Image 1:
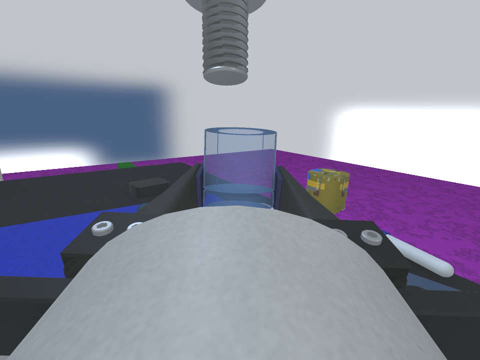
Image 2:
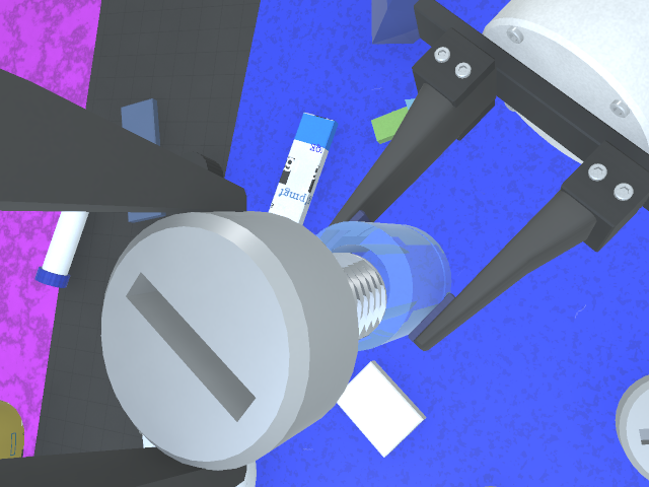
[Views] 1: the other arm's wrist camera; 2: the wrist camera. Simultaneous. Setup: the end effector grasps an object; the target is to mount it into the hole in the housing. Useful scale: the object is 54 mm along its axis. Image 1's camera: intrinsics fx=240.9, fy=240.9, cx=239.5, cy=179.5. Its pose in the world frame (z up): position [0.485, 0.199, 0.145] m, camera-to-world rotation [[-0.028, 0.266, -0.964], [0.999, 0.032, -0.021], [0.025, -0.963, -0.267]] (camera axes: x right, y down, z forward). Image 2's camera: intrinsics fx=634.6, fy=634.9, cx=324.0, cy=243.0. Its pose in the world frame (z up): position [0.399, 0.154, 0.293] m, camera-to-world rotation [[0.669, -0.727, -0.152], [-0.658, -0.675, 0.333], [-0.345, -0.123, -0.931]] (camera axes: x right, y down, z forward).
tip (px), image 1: (225, 78)
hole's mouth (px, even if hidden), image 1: (240, 131)
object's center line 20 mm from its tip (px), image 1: (225, 30)
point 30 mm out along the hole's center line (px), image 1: (243, 64)
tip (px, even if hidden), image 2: (347, 296)
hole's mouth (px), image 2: (351, 285)
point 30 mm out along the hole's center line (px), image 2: (292, 294)
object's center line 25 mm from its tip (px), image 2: (290, 313)
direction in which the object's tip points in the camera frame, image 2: [0.45, -0.05, 0.89]
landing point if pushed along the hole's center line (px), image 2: (384, 289)
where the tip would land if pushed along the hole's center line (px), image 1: (224, 129)
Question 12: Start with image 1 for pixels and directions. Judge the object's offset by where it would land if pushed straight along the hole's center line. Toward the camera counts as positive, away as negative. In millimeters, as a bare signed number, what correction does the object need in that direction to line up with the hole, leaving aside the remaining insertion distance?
-5
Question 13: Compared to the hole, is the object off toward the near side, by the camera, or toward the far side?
Toward the near side, 5 mm.
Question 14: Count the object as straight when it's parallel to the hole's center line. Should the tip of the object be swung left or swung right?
It should be swung left.
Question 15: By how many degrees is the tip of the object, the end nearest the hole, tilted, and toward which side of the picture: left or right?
2° to the right
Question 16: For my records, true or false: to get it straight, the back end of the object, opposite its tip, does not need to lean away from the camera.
True
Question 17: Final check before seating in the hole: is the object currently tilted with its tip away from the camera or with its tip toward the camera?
It is tilted with its tip 2° toward the camera.
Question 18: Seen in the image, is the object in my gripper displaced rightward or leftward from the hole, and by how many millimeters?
Leftward, 8 mm
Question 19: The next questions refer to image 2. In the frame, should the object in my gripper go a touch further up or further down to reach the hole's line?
up
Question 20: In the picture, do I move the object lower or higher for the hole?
Move it higher in the picture.
